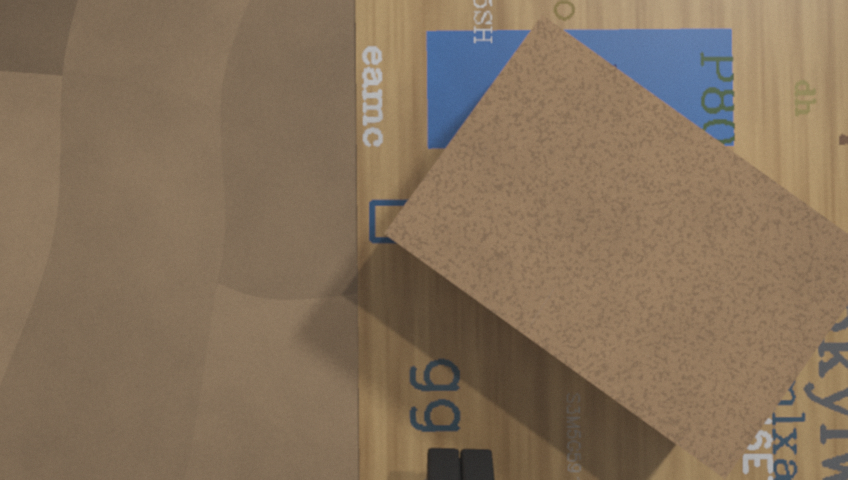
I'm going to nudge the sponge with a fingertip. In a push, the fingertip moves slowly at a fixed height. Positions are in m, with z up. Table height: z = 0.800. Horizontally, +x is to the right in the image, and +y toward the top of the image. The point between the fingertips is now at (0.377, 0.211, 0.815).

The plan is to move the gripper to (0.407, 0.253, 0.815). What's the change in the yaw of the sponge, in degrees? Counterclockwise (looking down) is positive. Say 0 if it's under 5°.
0

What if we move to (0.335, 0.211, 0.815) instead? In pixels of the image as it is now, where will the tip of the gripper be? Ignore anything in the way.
(272, 475)

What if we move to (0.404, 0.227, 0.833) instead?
(592, 426)

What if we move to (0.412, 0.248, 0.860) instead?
(686, 340)
